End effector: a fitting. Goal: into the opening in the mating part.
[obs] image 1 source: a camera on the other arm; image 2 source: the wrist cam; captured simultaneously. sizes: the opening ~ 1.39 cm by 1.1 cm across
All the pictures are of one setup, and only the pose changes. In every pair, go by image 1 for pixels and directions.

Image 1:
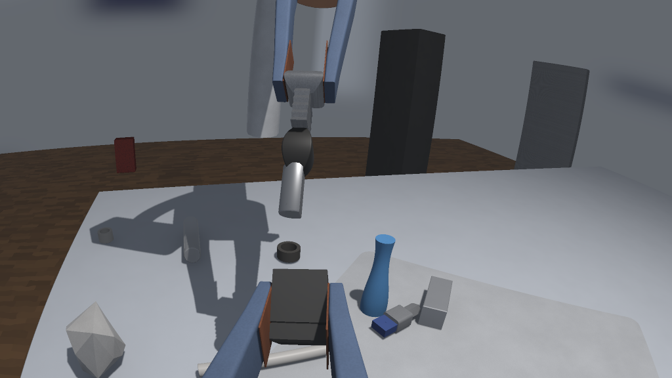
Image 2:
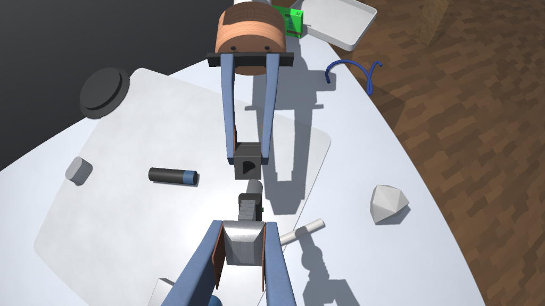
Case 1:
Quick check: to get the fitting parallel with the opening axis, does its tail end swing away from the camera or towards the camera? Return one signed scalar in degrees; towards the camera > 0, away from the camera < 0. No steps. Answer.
-8
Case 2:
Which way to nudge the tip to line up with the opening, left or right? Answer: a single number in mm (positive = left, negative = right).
-5.8
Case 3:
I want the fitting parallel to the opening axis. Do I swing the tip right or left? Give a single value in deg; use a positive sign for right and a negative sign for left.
2
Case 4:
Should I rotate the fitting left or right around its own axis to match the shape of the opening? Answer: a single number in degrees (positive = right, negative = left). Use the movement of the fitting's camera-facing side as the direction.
0
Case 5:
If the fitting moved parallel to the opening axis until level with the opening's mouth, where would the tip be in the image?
[289, 275]

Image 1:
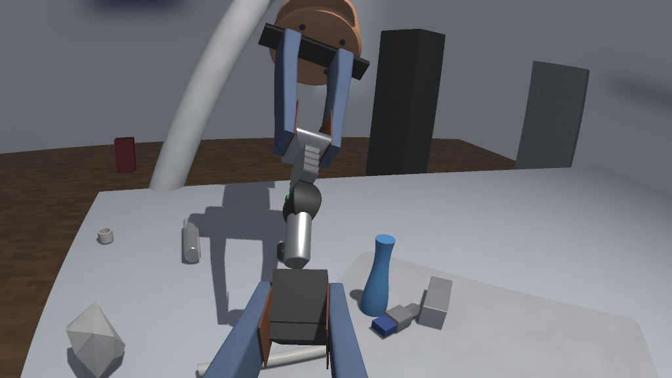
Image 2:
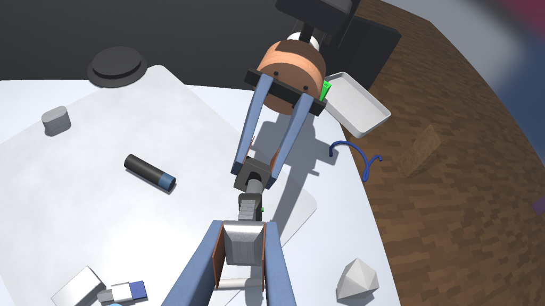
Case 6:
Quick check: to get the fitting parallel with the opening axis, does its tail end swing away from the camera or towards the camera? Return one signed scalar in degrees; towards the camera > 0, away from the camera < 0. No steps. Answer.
10
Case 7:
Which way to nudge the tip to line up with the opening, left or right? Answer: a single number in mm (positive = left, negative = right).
-2.2
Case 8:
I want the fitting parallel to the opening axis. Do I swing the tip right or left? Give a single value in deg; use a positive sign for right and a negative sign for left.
1
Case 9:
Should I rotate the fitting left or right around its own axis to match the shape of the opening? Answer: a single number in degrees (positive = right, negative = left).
-25
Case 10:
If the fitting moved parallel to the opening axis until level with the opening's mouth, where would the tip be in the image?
[297, 276]
